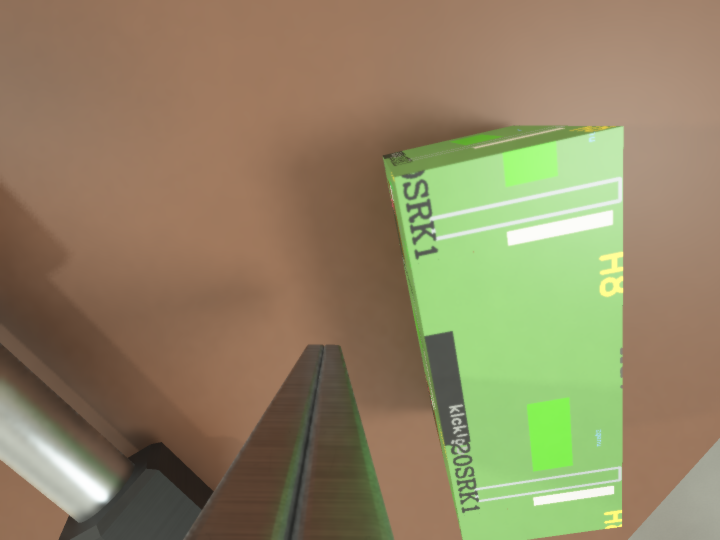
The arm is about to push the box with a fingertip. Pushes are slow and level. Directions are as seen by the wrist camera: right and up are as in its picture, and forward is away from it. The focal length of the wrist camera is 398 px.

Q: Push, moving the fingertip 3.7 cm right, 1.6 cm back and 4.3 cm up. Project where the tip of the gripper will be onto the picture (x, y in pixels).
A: [484, 180]

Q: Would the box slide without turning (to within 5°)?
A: No
